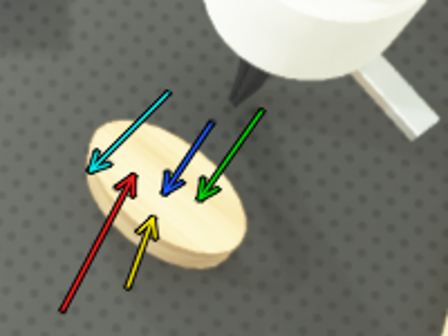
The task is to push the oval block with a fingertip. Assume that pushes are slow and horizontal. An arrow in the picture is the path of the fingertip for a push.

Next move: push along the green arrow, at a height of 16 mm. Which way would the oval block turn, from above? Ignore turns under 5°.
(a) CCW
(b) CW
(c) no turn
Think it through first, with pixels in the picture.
The push goes from [261, 111] to [199, 198].
In the picture, it goes mostly down.
The center of mass is at [162, 196].
The push's line passes right of the center of mass.
Pushing down, right of the center of mass, turns it clockwise.
Answer: b
